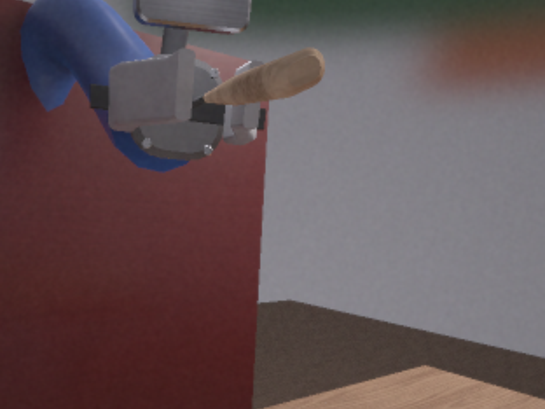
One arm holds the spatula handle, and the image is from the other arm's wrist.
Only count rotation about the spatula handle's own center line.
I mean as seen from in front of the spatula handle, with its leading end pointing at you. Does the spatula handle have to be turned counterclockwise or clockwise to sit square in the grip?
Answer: clockwise
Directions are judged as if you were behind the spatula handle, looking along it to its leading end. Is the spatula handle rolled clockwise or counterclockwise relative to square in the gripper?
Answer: clockwise
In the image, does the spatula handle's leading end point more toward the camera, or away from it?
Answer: toward
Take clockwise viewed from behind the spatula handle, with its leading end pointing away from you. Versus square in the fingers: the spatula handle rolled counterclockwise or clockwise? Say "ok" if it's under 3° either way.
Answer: clockwise
